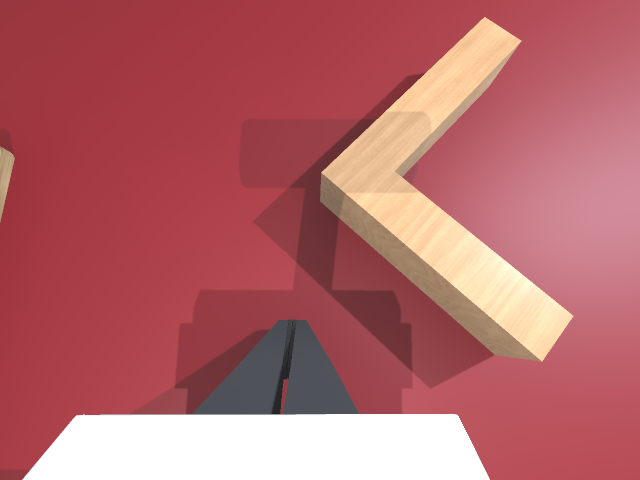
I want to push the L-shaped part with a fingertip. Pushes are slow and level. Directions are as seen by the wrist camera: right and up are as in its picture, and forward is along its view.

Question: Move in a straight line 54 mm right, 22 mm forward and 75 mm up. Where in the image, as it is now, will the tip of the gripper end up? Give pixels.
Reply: [398, 172]

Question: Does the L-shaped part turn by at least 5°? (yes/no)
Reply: yes

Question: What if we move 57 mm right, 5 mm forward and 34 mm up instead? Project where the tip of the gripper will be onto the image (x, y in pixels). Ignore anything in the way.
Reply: [415, 250]
